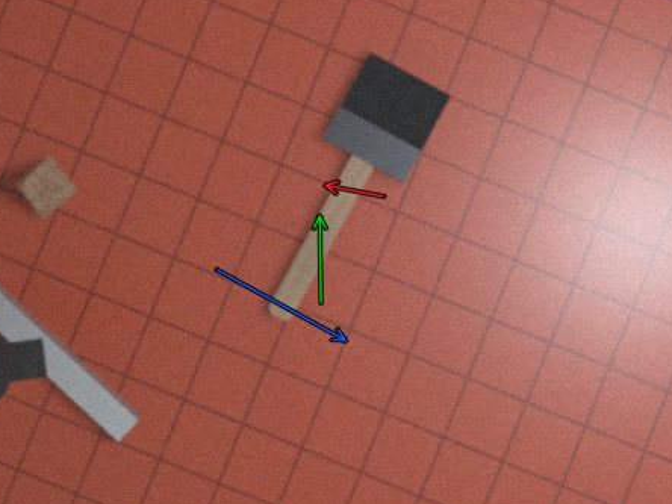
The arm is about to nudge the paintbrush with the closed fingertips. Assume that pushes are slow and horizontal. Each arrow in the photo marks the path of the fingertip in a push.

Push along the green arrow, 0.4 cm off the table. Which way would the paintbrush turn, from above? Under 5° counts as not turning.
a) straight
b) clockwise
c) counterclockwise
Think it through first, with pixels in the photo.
The push goes from (321, 303) to (319, 216).
In the photo, it goes mostly up.
The center of mass is at (363, 160).
The push's line passes left of the center of mass.
Pushing up, left of the center of mass, turns it clockwise.
Answer: b
